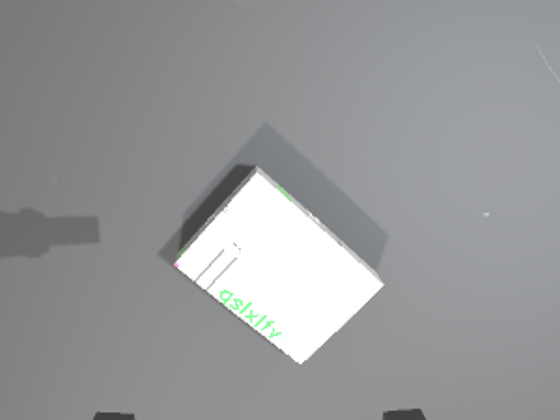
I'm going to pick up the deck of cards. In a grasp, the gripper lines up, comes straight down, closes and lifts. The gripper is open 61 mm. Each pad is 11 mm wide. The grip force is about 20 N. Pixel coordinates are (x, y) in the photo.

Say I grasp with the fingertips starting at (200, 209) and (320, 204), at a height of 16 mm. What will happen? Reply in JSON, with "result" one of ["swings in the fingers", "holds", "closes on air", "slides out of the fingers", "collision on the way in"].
{"result": "slides out of the fingers"}
